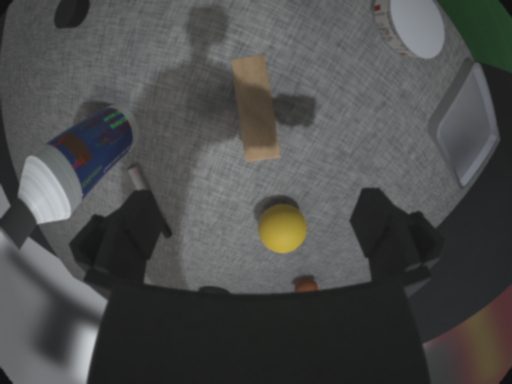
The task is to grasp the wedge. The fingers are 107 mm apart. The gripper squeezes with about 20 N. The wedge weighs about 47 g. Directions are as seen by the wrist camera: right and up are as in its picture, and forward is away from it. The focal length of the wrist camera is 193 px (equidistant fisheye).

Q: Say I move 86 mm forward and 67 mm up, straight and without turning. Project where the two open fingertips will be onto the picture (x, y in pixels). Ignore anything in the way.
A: (202, 133) and (309, 132)

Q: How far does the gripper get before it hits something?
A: All the way

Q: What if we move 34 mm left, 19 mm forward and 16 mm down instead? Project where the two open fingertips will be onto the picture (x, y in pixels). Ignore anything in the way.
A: (132, 226) and (288, 229)

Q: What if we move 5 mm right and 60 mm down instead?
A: (176, 304) and (351, 300)

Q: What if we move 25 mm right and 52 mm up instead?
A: (204, 110) and (383, 119)

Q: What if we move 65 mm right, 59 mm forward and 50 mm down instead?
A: (270, 260) and (379, 250)

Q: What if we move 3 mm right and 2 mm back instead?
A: (161, 206) and (361, 204)

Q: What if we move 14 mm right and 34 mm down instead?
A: (185, 268) and (370, 260)

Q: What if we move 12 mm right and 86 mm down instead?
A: (192, 337) and (352, 329)

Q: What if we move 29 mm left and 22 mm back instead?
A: (95, 208) and (320, 210)
